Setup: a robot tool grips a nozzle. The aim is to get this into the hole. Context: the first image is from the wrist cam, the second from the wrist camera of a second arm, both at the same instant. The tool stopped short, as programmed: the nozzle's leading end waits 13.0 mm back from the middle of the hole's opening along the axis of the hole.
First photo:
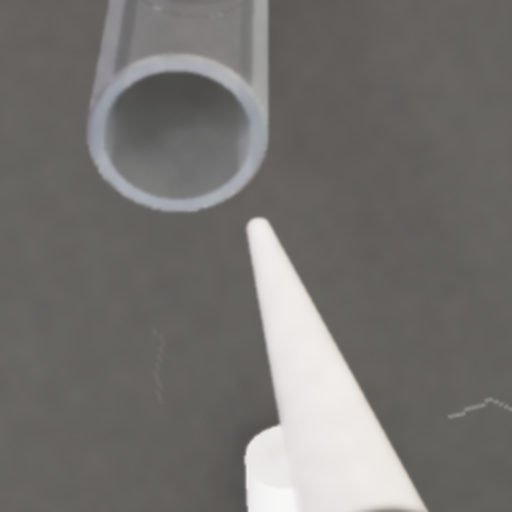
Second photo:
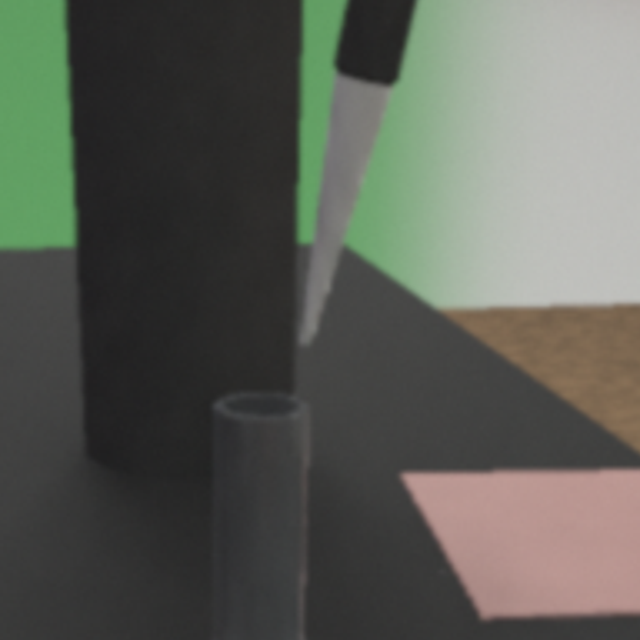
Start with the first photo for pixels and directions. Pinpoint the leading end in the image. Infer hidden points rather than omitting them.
[257, 227]

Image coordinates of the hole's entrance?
[177, 136]

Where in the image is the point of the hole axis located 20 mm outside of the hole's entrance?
[168, 237]

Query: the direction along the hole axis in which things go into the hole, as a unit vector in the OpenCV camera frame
[-0.11, -0.43, 0.90]

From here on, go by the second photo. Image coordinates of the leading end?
[305, 343]

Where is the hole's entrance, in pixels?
[261, 405]

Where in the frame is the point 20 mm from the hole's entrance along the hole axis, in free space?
[263, 300]

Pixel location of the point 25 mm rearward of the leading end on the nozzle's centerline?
[335, 209]

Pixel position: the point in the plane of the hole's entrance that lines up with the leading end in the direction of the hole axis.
[303, 411]

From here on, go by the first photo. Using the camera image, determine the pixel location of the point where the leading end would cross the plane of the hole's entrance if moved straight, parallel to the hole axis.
[258, 163]

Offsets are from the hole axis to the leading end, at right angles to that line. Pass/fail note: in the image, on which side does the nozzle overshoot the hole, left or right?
Right

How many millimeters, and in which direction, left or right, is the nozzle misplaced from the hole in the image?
8 mm, right

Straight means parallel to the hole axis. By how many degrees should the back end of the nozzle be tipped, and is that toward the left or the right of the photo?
11°, toward the left.

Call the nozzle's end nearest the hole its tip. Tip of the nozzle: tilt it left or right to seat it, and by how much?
Right by 11°

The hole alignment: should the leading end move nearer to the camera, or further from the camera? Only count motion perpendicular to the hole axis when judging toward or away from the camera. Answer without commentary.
nearer

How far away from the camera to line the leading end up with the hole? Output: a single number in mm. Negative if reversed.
-3

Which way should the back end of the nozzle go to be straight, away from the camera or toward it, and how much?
Toward the camera, 2 degrees.

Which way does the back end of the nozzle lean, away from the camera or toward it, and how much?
Away from the camera, 2 degrees.
